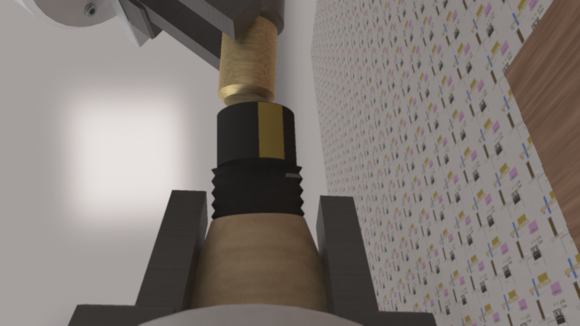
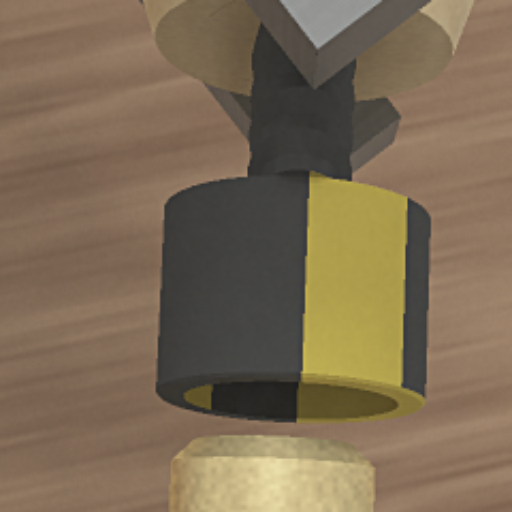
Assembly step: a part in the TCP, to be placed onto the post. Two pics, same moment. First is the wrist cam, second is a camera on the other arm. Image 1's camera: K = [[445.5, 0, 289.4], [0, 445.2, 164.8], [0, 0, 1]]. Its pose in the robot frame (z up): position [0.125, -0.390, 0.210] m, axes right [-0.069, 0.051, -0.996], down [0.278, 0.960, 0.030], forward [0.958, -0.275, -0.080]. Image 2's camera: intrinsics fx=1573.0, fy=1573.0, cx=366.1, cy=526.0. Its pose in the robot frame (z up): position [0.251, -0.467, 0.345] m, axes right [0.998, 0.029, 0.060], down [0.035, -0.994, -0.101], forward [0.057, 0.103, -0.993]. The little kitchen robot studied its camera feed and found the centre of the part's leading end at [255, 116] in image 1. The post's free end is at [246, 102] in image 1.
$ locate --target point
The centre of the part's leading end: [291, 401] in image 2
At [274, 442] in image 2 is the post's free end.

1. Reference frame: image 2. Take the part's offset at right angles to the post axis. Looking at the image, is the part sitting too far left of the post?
No

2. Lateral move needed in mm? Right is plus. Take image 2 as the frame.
-1.3 mm

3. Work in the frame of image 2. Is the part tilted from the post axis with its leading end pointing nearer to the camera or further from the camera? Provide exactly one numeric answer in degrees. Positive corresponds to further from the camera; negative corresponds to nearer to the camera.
-4

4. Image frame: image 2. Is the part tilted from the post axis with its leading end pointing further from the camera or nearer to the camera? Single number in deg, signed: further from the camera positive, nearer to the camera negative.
-4

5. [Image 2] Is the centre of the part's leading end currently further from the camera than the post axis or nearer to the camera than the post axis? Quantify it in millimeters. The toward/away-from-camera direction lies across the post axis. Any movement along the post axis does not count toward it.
Further, 3.1 mm

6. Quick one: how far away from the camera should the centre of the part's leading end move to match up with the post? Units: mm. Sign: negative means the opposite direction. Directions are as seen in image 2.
-3.1
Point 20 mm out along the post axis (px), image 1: [242, 165]
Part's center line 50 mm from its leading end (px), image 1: [260, 286]
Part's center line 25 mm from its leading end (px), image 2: [301, 124]
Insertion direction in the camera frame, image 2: [-0.03, 1.00, -0.03]
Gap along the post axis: 3.9 mm
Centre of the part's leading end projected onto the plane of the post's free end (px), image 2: [289, 446]
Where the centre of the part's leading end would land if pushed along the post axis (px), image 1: [256, 105]
